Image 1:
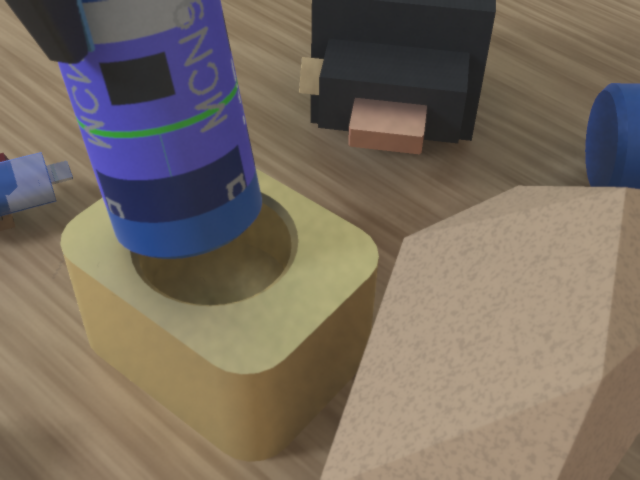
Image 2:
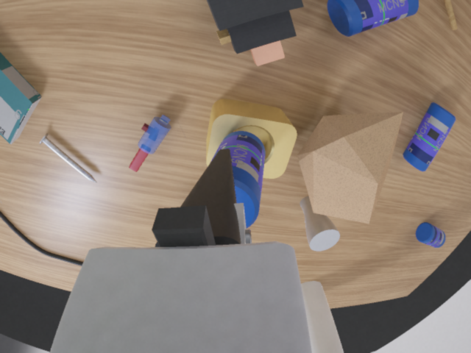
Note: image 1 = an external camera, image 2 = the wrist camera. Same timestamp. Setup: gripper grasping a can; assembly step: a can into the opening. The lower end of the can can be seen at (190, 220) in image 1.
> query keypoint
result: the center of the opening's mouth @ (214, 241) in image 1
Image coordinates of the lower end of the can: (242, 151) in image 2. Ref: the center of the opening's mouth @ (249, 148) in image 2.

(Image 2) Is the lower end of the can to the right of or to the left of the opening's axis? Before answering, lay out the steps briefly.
Leading end at (242, 151), opening at (249, 148)
Gap along the axis ≈ 4.0 mm
Pushed straight in, it lands at (241, 149)
Its miss has a component of 7.9 px to the left
Scale that way ≈ 1.36 px/mm
Offset = 7.9 / 1.36 = 5.8 mm
=> left
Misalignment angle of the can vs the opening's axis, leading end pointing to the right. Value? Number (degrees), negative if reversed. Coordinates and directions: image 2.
12
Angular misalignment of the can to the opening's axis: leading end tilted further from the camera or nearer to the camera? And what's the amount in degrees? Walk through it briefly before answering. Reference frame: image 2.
Leading end at (242, 151)
30 mm back along its center line: (236, 170)
If it were straight, that would be at (248, 175)
The difference has a component of 6.8 px nearer to the camera
At about 1.32 px/mm, that's 6.8 / 1.32 = 5.2 mm
Its tail end leans asin(5.2 / 30) = 10° that way, so its leading end points further from the camera
=> further, 10 degrees
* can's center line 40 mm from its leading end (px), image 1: (145, 52)
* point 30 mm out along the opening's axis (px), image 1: (204, 138)
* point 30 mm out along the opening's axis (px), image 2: (256, 171)
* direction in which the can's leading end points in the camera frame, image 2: [0.14, -0.48, 0.87]
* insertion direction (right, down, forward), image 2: [-0.10, -0.58, 0.81]
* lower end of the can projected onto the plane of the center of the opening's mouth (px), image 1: (192, 232)
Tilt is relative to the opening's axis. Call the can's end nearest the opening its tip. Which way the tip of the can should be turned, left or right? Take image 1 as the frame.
It should be turned to the left.
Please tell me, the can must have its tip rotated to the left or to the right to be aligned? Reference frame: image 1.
To the left.
